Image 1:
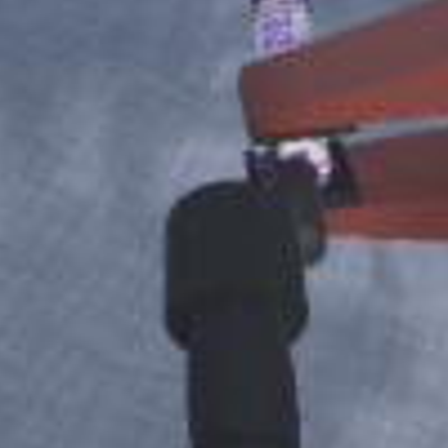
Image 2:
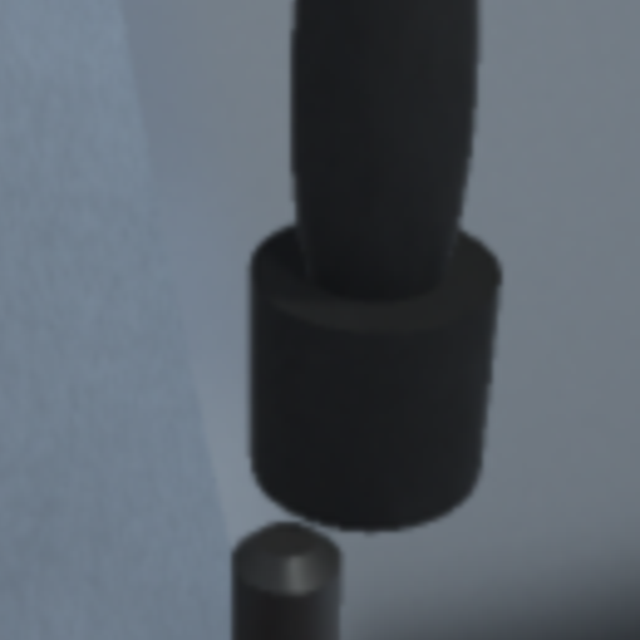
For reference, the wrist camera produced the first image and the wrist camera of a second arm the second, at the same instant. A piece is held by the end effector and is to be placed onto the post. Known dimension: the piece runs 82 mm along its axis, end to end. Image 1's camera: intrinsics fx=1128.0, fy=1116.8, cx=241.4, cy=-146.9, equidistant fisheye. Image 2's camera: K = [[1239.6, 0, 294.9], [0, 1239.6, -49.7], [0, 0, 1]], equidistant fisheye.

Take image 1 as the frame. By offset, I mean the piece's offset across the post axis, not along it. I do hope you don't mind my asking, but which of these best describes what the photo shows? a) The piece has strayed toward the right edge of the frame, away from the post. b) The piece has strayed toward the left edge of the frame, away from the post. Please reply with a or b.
b

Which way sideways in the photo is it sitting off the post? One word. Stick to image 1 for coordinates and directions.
left

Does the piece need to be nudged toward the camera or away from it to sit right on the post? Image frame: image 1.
Away from it

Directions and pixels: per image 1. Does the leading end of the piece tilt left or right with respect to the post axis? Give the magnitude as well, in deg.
3° left
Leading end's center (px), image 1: [230, 230]
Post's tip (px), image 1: [300, 257]
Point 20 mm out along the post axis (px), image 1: [307, 356]
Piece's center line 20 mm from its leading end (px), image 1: [237, 330]
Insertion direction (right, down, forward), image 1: [0.00, -0.32, 0.95]
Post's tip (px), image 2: [287, 538]
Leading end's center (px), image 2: [365, 461]
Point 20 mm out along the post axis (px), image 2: [292, 294]
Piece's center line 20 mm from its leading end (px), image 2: [377, 234]
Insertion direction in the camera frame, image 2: [-0.02, 0.98, 0.20]
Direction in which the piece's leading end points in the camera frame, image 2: [-0.01, 0.97, 0.25]
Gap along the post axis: 0.5 mm
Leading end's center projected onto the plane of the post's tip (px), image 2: [365, 467]
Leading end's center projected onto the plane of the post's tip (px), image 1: [230, 228]

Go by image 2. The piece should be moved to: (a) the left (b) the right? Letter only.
a

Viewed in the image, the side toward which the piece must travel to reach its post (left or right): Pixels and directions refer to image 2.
Left
